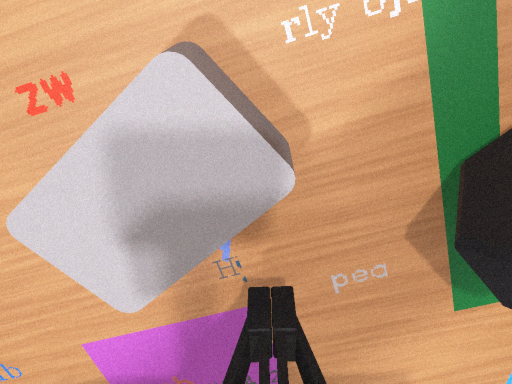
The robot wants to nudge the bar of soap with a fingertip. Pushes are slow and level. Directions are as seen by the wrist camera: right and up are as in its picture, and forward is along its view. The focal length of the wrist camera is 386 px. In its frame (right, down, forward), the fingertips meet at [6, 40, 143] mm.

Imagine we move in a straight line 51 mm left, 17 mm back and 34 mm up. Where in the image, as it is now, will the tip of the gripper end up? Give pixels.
[115, 210]

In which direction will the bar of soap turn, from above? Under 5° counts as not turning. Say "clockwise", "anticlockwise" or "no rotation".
clockwise

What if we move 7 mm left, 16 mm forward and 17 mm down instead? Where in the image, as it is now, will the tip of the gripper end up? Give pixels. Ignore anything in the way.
[252, 330]

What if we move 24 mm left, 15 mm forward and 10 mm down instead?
[210, 313]

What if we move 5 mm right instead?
[285, 301]

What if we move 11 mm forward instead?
[269, 292]
